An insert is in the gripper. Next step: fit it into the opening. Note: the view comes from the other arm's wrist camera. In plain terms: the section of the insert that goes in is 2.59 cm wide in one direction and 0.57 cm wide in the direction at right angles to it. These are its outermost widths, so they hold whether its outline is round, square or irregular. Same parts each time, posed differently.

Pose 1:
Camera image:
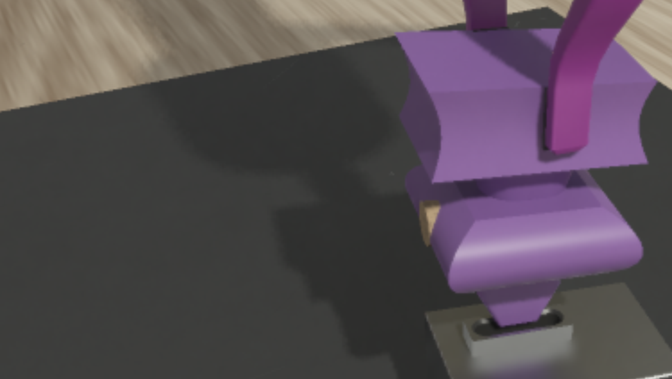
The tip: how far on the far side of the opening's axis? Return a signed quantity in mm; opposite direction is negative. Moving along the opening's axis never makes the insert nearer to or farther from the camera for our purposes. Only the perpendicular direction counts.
0.5
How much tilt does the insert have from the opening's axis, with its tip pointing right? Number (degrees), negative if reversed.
0
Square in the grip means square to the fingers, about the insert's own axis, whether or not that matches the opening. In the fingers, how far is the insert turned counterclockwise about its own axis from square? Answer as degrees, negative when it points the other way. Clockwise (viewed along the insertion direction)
-10
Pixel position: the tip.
(517, 320)
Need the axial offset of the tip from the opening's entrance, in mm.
0.2

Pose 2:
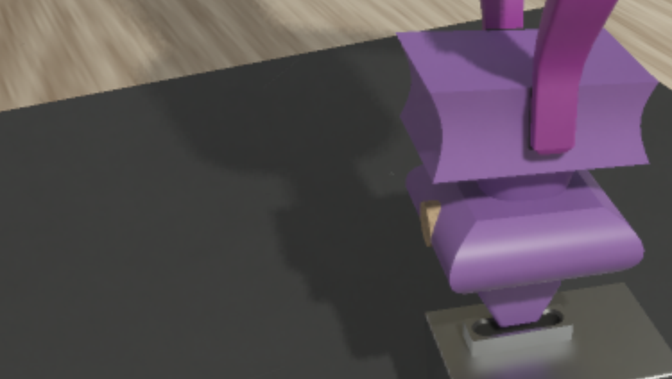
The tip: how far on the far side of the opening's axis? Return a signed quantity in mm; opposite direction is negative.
0.0
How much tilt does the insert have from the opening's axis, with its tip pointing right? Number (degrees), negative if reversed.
0
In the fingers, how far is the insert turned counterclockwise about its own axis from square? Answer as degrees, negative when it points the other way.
0
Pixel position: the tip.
(518, 321)
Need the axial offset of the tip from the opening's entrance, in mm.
0.3

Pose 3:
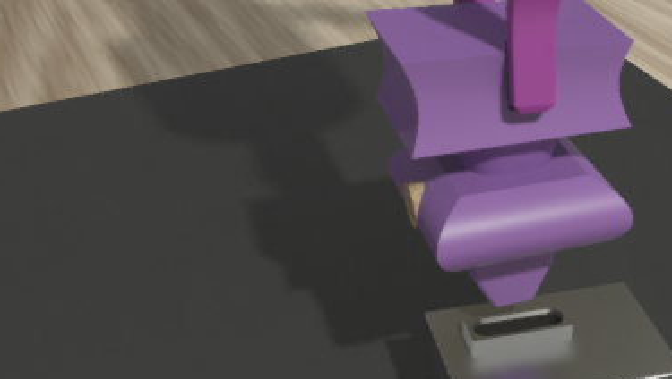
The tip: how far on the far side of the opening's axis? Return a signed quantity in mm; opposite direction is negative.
1.3
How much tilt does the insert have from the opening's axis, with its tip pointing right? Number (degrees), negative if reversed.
4
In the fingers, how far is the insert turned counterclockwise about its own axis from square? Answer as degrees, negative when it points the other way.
0
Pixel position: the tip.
(513, 300)
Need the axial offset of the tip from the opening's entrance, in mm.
7.3

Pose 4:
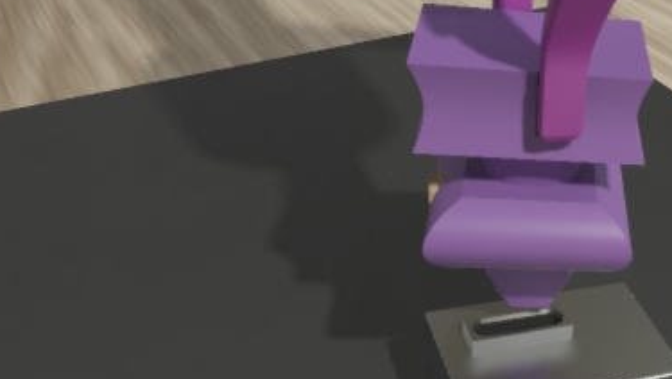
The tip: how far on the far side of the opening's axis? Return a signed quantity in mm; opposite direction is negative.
2.2
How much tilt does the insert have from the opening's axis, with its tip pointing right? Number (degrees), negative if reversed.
1
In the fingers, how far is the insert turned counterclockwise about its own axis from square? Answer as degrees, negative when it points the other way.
-16
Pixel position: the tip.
(528, 304)
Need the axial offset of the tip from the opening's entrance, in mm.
5.3
